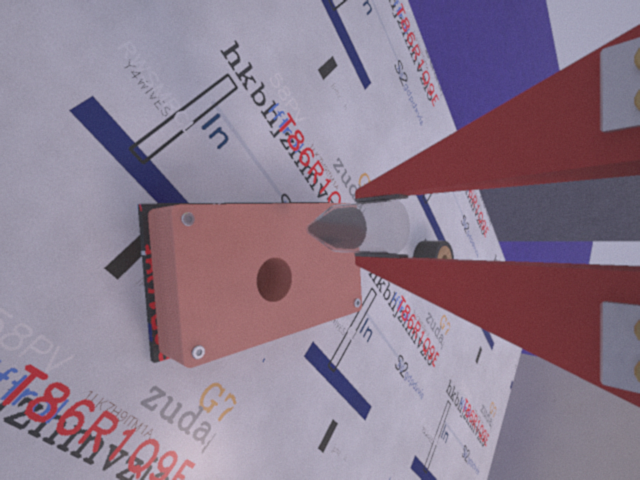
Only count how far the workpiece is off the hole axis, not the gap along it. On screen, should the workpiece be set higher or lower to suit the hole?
lower
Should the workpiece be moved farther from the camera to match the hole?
No
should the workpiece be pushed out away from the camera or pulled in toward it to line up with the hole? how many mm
pulled in toward the camera, 9.4 mm
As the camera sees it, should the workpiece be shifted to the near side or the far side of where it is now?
the near side
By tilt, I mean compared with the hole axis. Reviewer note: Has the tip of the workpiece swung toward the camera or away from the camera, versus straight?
The tip has swung 2° away from the camera.
